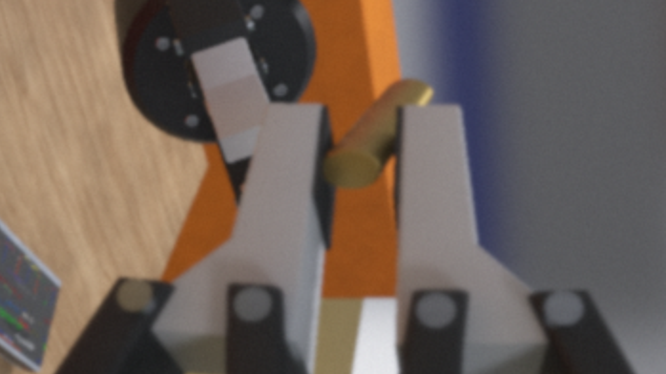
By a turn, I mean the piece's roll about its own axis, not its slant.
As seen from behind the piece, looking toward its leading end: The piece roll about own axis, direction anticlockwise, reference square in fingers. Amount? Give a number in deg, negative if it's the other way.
8
